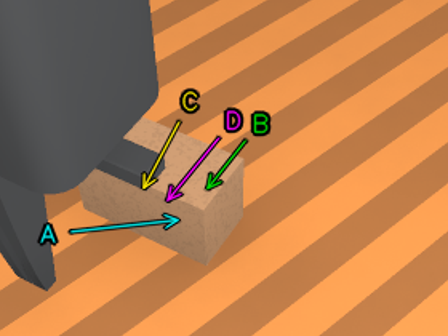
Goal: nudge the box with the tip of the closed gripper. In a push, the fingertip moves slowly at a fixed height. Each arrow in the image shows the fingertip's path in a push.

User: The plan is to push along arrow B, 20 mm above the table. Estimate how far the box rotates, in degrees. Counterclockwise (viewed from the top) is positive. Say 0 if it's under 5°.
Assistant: -18
